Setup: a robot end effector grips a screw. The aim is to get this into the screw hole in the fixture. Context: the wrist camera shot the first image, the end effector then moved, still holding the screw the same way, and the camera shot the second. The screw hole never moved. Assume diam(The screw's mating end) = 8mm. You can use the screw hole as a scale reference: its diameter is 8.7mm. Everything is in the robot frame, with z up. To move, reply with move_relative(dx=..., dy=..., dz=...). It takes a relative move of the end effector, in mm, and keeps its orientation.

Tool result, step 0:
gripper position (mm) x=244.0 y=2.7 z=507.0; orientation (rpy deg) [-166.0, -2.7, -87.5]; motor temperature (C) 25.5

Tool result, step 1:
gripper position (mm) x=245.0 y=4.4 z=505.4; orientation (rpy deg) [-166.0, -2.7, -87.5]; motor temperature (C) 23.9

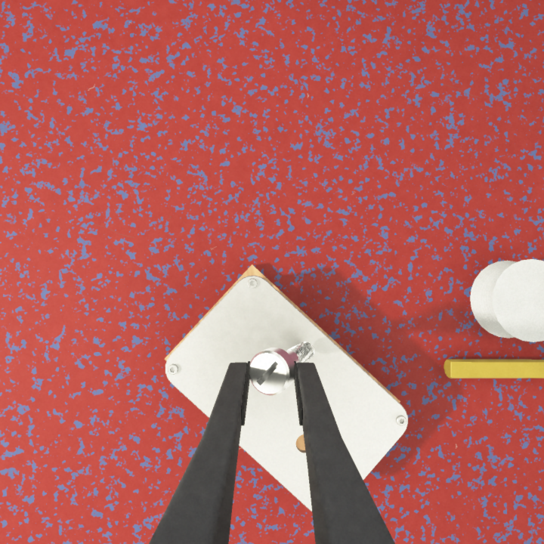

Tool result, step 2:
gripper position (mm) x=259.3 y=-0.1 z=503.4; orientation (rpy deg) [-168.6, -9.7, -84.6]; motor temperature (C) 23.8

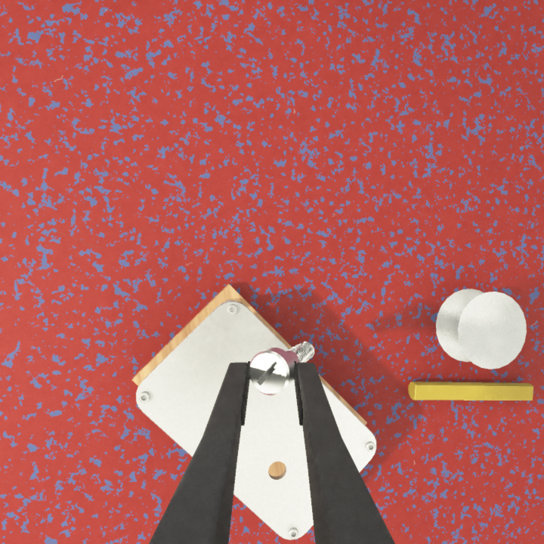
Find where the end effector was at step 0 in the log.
x=244.0 y=2.7 z=507.0
